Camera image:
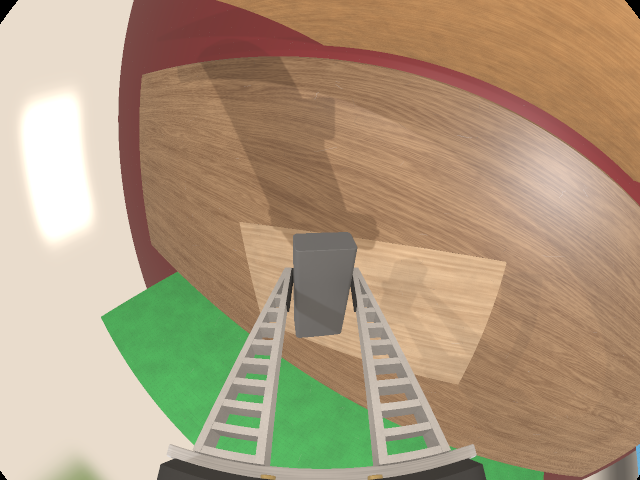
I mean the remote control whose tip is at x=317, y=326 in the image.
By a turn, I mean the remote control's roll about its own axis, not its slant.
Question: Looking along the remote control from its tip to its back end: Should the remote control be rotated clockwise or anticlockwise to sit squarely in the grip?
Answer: Anticlockwise
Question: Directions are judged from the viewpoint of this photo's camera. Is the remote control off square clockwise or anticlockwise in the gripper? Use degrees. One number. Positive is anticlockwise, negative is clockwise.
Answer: 9
